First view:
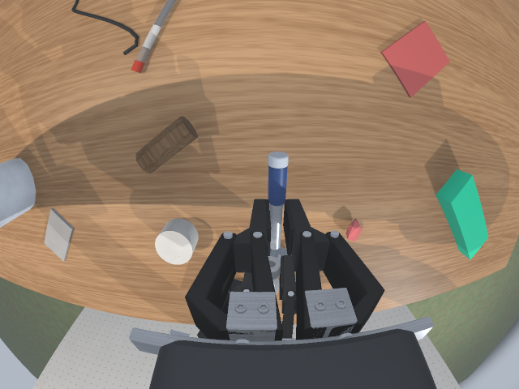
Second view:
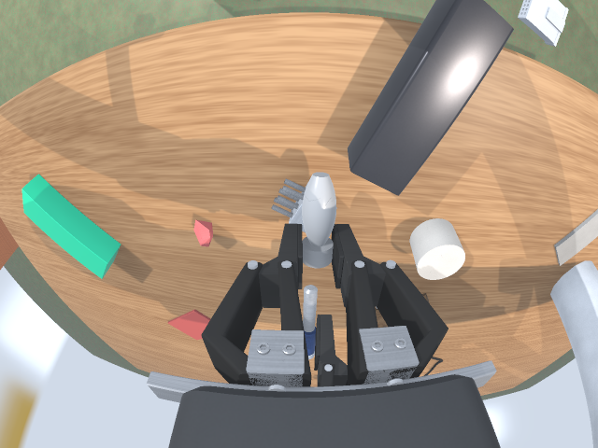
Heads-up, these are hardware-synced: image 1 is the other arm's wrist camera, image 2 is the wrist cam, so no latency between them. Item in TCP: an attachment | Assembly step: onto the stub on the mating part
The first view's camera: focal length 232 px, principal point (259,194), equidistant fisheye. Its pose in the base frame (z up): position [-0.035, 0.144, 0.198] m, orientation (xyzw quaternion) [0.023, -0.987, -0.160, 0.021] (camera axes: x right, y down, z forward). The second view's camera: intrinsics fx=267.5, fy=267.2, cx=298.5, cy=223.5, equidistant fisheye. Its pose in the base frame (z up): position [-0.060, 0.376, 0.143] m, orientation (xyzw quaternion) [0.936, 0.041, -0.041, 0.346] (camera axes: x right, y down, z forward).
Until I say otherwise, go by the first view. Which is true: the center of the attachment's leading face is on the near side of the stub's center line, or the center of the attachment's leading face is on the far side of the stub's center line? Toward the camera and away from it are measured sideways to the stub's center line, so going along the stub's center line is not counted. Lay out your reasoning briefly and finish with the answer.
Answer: The first view: leading end at (270,263), stub at (274,247)
The second view: leading end at (316,259), stub at (310,287)
Let g be the gap along the axis, d the offset away from the first view's camera, and s the offset to the right in the first view
s ≈ -2.8 mm
In the first view it looks 13.8 mm out along the axis: 0.73 g - 0.69 d - 0.01 s = 13.8
In the second view it looks 16.9 mm out along the axis: 0.74 g + 0.67 d - 0.05 s = 16.9
Solving: g = 20.8 mm, d = 2.0 mm
Answer: far side
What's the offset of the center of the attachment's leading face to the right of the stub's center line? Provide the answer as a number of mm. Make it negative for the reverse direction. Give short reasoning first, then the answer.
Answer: Leading end at (270,263), stub at (274,247)
Gap along the axis ≈ 20.8 mm
Pushed straight on, it lands at (271,245)
Its miss has a component of 3.6 px left
Scale that way ≈ 1.27 px/mm
Offset = 3.6 / 1.27 = 2.8 mm
Answer: -2.8
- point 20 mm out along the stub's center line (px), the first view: (273,264)
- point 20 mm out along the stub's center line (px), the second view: (311,262)
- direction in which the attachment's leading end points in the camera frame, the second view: [-0.01, 0.88, 0.48]
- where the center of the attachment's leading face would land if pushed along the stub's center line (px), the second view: (315,285)
